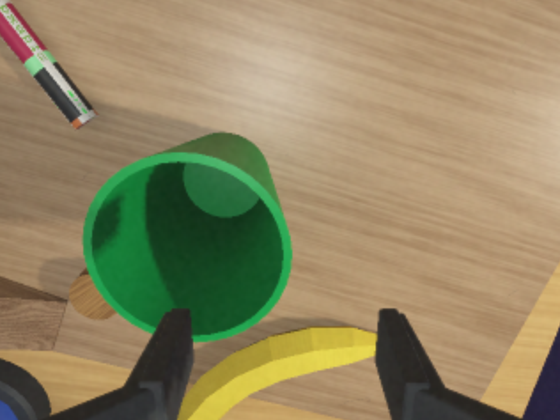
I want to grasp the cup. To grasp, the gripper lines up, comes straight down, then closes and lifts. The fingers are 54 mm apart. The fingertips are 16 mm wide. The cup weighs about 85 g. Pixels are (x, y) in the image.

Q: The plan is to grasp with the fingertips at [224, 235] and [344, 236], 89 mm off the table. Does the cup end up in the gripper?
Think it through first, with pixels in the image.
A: Way in: clear.
The fingers overlap it by 25 mm from their tips.
Width at the pads: 7 mm
Once gripped, the pads press on it about 10° from head-on.
Weight: about 85 g
Center of mass: [211, 205], 38 mm horizontally from the middle of where it's gripped
The pads can hold that.
Answer: Yes
